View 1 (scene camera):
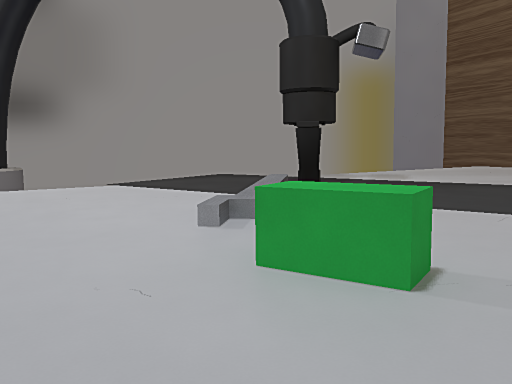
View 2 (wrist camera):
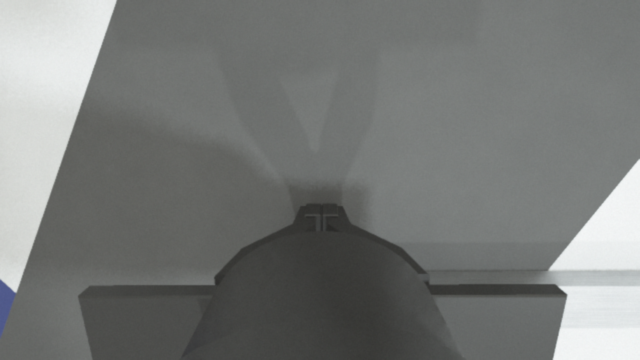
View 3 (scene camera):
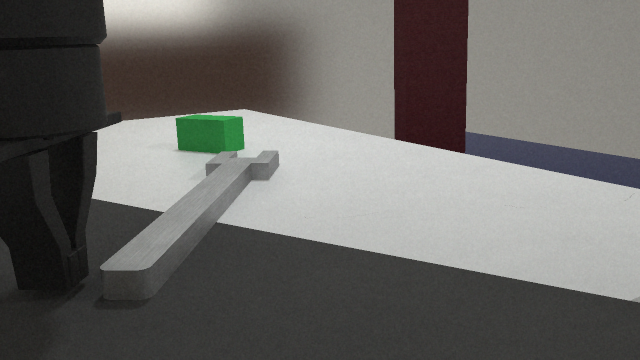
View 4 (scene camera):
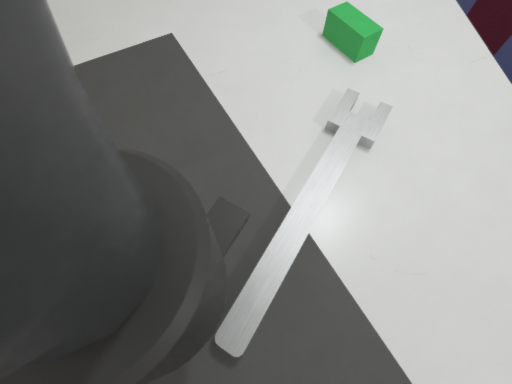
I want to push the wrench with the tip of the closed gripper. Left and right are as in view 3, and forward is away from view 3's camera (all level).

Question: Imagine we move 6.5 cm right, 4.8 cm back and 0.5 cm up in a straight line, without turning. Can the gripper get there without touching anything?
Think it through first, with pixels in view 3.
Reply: Path of the gripper's tip: [54, 280] to [168, 313]
Height above the table: 0.4 cm to 0.9 cm
After 1.5 cm, a finger hits the wrench at [104, 262].
Answer: No
